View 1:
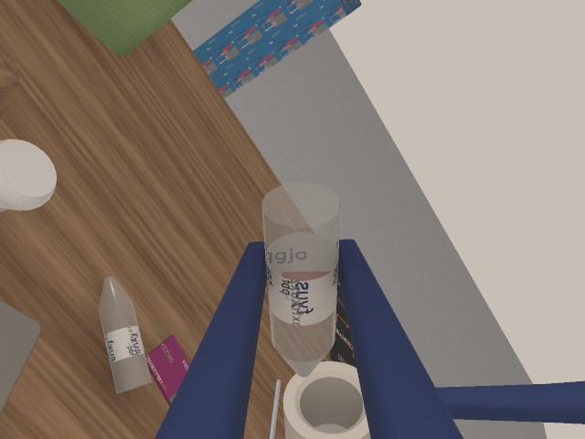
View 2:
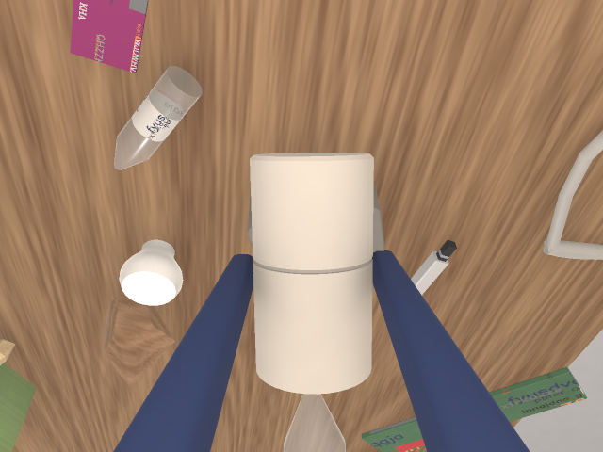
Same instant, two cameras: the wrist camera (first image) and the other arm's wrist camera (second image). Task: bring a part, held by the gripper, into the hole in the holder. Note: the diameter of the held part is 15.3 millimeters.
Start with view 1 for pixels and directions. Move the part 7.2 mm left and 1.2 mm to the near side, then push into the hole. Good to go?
Not yet. That move goes the wrong way. Tilt the part's tail end 2.4° to the far side, pivoting on its leading end. Shift the part 7.2 mm right and 1.2 mm to the near side. Then push it straight in.
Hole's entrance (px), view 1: [331, 400]
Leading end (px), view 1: [303, 370]
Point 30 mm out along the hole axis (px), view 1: [333, 320]
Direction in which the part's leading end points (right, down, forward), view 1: [0.02, 0.80, 0.60]
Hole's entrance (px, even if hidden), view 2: [313, 365]
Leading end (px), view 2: [311, 391]
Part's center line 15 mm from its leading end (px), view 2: [314, 448]
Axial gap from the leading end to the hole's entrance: 10.2 mm
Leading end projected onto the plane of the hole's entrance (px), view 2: [311, 351]
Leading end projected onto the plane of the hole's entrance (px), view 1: [304, 395]

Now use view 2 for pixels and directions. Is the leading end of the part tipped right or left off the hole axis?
Left

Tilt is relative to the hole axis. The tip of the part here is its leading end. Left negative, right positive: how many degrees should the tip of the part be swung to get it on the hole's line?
2.3°

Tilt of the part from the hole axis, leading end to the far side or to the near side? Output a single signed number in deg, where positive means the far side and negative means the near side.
+0.8
